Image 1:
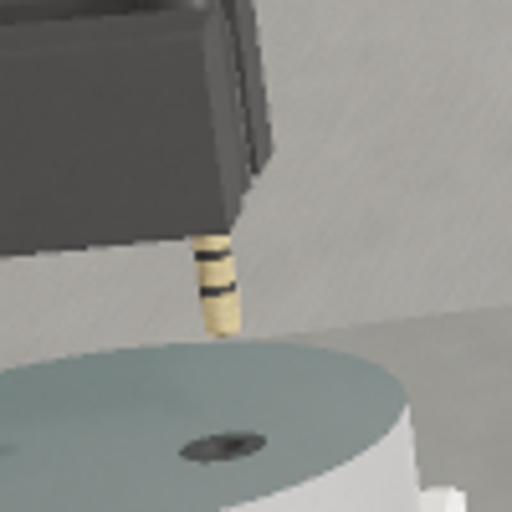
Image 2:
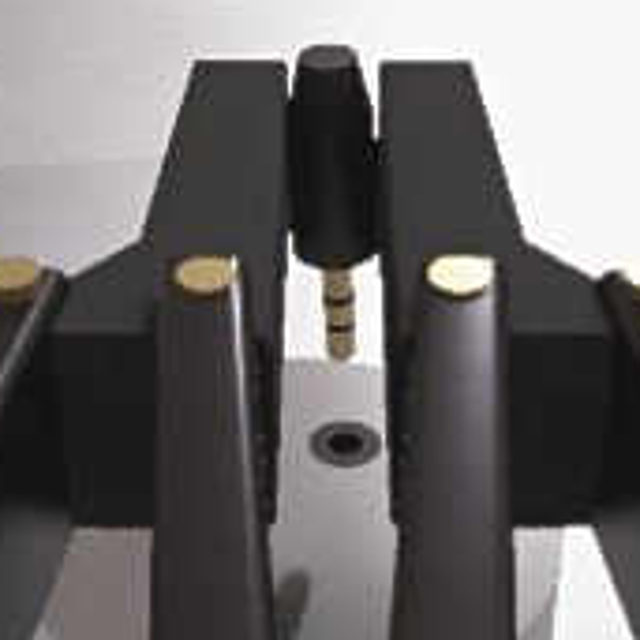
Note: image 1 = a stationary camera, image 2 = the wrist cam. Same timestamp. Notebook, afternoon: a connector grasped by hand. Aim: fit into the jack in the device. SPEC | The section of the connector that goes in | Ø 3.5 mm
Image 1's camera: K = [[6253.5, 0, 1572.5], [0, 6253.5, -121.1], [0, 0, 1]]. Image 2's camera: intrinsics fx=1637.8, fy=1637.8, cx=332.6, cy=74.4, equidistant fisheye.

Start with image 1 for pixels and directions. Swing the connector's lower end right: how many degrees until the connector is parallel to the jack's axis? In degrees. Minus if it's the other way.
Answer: 0
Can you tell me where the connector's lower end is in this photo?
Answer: [224, 334]
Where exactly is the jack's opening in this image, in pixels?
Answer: [223, 447]
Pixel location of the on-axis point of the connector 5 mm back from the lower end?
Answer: [217, 284]
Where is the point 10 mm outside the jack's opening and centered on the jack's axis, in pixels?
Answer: [210, 349]
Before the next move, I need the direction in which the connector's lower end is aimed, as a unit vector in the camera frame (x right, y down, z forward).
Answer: [0.09, 0.97, 0.21]
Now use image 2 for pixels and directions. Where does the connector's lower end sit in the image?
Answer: [341, 355]
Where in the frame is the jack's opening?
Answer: [345, 443]
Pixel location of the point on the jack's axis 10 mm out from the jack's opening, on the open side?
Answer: [345, 372]
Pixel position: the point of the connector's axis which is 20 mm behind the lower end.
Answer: [333, 197]
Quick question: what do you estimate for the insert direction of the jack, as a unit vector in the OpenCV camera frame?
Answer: [0.00, 0.90, 0.44]
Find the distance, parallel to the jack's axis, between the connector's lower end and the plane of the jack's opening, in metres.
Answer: 0.011 m
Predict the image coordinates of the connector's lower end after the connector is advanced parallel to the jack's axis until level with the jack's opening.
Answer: [340, 435]
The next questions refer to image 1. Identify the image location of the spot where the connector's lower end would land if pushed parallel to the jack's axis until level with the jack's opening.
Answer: [239, 444]
